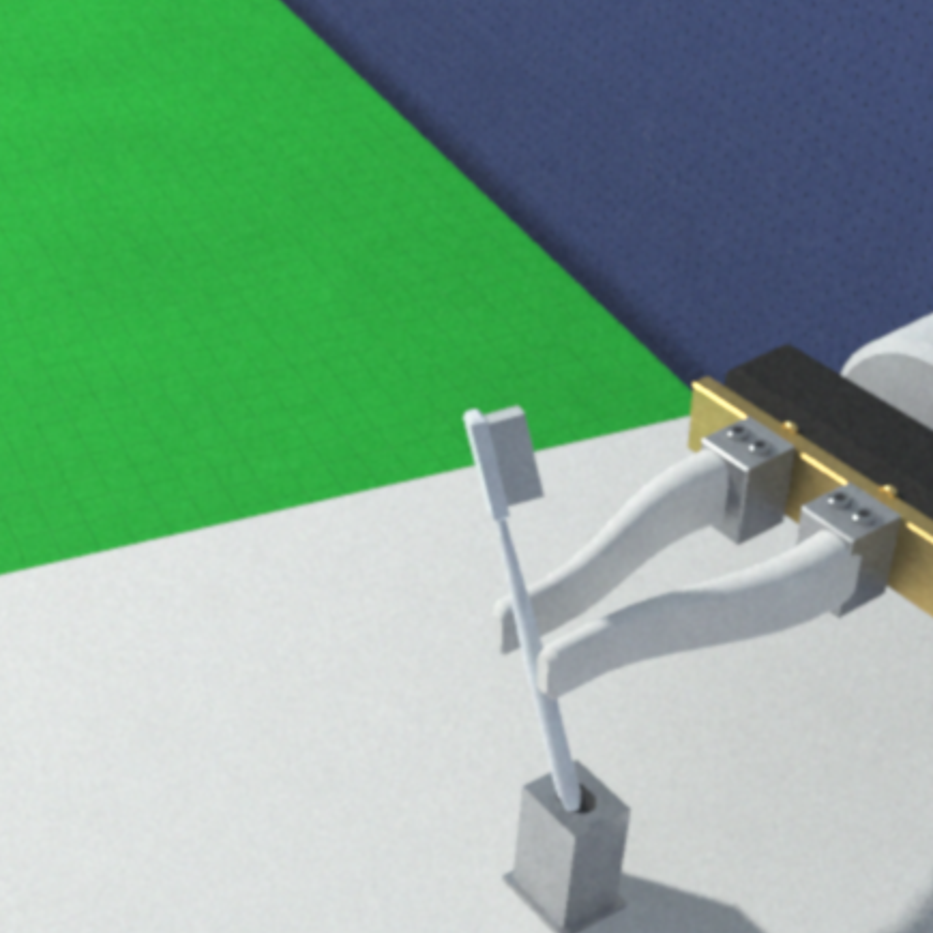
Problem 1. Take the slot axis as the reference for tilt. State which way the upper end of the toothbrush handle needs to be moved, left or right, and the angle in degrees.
Right, 19 degrees
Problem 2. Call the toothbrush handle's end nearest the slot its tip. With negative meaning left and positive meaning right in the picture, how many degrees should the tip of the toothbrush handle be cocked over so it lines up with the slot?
-19°
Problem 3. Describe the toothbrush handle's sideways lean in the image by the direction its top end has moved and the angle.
Left, 19°
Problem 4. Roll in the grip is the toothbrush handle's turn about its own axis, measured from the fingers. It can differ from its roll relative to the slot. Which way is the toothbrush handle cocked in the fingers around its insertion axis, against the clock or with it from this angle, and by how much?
With the clock, 27°
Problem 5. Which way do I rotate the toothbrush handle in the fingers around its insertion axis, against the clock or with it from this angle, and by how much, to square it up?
Against the clock, 27°
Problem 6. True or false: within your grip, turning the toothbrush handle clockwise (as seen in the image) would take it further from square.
True
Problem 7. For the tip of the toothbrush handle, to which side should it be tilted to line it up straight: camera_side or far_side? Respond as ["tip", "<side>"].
["tip", "far_side"]
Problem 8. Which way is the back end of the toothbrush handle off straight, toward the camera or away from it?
Away from the camera, by 18°.
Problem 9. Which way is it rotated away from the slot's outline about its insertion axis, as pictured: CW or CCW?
CW
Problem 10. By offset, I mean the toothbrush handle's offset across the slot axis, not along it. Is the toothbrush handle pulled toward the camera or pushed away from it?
pulled
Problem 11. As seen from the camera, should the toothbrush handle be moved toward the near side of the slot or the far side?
far
